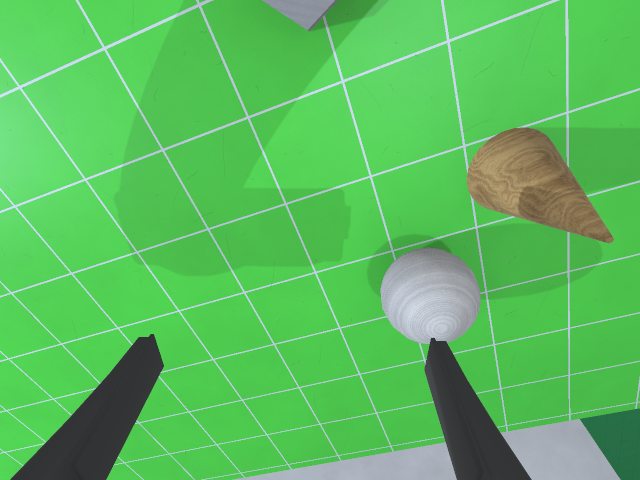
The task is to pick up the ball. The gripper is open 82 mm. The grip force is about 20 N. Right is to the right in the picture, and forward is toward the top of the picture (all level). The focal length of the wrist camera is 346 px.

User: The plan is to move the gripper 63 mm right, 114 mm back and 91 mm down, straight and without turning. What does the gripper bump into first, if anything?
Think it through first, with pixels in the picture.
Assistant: Path of the gripper's tip: [292, 352] to [400, 369]
Height above the table: 110 mm to 19 mm
Nothing is in the way.
Answer: Nothing
